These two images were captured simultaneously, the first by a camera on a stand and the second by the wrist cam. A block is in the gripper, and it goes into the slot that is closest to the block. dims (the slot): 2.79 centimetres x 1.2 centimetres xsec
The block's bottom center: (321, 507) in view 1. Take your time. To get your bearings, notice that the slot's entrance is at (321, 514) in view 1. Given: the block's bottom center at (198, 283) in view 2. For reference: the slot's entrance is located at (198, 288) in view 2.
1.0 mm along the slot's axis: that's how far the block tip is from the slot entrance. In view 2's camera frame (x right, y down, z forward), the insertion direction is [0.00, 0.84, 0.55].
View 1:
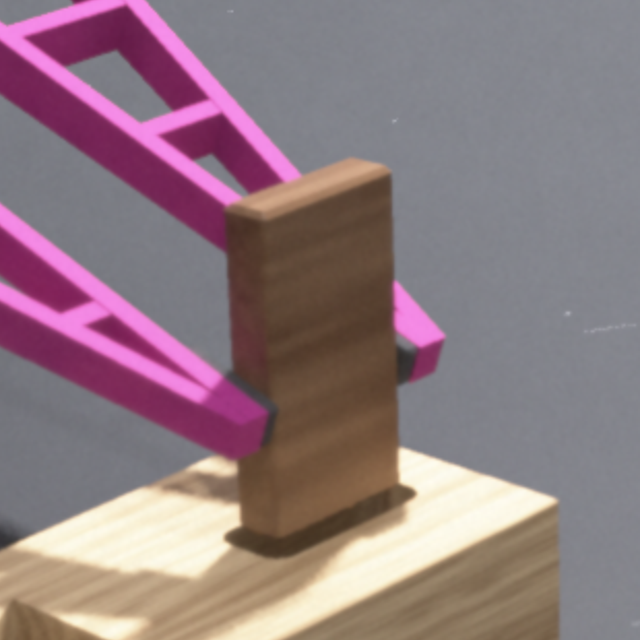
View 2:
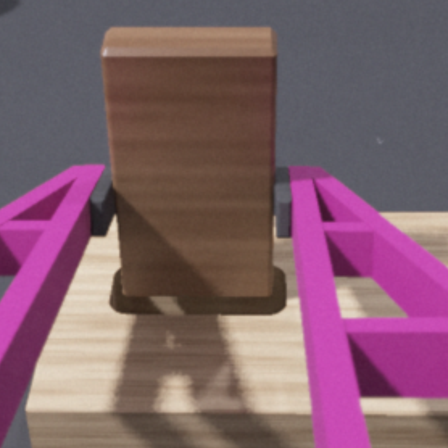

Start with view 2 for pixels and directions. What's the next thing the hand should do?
It's lined up and straight, so guide it straight in.
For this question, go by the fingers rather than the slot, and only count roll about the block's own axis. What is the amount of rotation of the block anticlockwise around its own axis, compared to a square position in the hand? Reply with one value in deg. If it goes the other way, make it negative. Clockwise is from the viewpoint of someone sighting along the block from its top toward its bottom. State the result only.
0
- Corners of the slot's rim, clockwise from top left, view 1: (212, 537), (360, 469), (428, 492), (279, 563)
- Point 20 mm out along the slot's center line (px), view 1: (315, 371)
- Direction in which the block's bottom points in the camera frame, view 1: [0.08, 0.91, 0.40]
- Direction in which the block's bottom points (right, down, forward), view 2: [0.00, 0.83, 0.55]
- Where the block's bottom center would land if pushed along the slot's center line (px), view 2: (198, 288)
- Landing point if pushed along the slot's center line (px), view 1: (321, 514)
